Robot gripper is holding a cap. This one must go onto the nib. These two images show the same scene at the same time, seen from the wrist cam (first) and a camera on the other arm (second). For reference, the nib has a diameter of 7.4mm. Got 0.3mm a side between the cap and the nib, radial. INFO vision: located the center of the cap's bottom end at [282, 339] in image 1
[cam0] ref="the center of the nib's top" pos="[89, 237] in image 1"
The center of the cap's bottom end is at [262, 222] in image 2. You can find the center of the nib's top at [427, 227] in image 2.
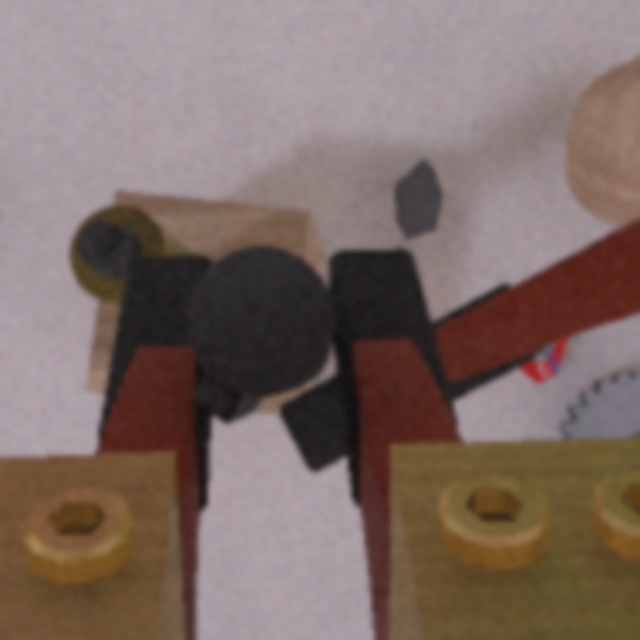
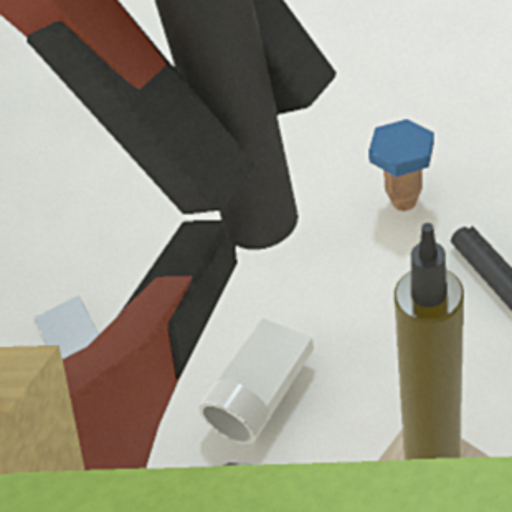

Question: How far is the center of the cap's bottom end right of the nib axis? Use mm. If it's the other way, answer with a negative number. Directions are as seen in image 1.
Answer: 26.4

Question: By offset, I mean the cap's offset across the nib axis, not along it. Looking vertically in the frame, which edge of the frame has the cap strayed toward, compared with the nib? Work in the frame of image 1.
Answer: The bottom edge

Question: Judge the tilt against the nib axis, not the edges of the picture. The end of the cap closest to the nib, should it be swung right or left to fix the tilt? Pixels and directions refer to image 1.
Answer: It should be swung right.

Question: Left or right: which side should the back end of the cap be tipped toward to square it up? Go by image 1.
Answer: Left

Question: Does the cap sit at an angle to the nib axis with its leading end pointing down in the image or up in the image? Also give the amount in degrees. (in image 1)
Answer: Up, 1 degree
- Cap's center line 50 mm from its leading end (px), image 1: [261, 321]
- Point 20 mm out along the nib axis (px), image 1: [55, 217]
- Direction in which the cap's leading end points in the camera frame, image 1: [0.04, 0.25, 0.97]
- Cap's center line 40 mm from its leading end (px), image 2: [206, 6]
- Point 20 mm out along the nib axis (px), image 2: [425, 147]
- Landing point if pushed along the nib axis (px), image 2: [278, 304]
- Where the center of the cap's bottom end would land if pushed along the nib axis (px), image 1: [293, 346]
